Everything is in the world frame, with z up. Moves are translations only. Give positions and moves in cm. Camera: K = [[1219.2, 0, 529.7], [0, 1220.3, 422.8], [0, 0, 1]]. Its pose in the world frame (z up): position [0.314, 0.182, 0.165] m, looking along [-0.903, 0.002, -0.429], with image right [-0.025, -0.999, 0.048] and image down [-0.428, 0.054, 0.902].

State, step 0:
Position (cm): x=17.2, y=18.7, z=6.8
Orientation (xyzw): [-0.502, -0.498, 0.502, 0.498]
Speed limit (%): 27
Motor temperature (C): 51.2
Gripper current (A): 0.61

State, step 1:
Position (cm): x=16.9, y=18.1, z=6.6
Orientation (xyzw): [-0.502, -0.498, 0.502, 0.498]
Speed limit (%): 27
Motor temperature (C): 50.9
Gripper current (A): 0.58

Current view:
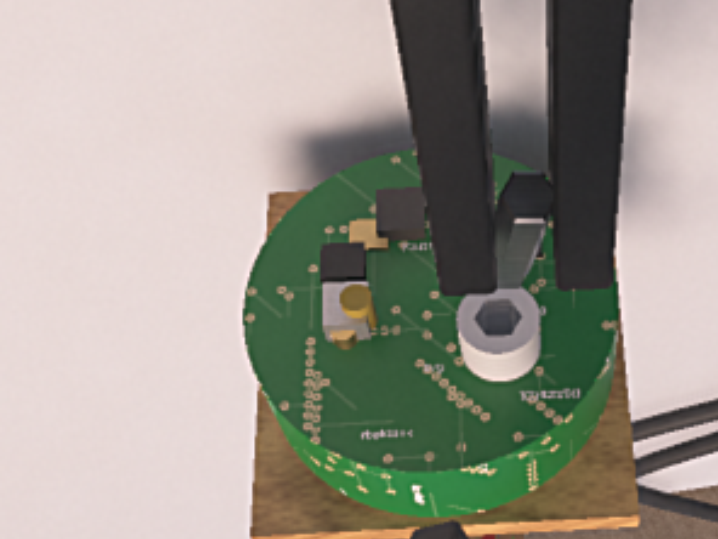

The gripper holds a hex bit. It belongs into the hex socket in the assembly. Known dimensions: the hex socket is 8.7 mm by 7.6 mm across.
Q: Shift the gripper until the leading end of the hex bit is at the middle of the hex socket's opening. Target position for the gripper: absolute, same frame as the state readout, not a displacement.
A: x=15.1, y=18.3, z=6.5
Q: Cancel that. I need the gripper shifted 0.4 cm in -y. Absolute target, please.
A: x=16.9, y=17.7, z=6.6
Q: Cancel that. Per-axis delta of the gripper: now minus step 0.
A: x=-0.3, y=-0.6, z=-0.2
